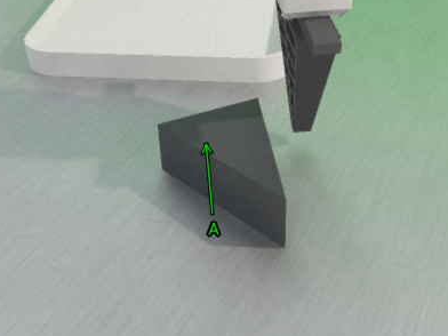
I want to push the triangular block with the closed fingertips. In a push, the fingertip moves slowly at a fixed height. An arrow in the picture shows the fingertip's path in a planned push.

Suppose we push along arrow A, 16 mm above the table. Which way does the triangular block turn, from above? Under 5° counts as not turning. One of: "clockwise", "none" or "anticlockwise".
clockwise
